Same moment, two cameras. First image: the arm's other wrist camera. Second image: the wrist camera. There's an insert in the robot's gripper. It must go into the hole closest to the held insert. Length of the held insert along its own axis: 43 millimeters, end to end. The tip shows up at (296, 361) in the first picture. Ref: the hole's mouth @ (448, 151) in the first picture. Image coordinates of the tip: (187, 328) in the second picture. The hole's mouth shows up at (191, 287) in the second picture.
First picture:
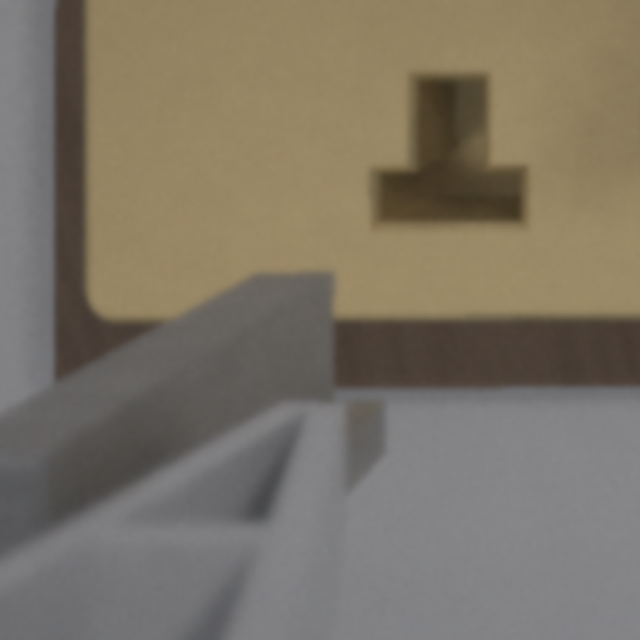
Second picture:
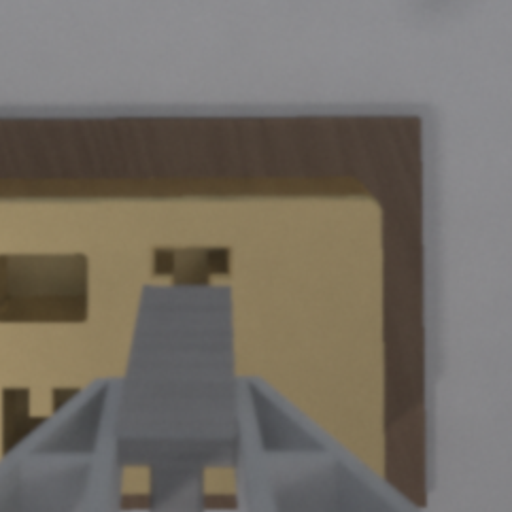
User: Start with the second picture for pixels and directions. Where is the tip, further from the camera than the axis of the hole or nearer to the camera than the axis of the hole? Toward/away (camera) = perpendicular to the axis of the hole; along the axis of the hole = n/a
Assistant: nearer
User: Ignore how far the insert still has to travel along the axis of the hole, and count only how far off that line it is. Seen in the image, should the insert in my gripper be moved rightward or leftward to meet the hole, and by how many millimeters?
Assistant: Rightward, 1.0 mm
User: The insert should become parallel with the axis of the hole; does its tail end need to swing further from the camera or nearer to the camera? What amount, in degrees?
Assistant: nearer, 2.0°
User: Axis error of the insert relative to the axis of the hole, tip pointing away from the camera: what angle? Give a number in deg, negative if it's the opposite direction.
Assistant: -2.0
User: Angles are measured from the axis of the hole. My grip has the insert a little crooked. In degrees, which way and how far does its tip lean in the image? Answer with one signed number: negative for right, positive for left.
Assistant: -2.4°
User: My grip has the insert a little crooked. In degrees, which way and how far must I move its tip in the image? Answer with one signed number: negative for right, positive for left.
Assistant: 2.4°
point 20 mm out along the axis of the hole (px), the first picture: (384, 188)
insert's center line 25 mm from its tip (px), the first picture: (149, 473)
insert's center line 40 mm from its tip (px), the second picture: (177, 477)
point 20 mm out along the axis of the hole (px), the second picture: (193, 325)
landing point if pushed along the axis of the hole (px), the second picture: (184, 243)
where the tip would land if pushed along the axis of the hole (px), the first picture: (461, 234)
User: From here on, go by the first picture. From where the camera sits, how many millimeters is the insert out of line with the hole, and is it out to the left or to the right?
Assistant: 1.3 mm, to the right
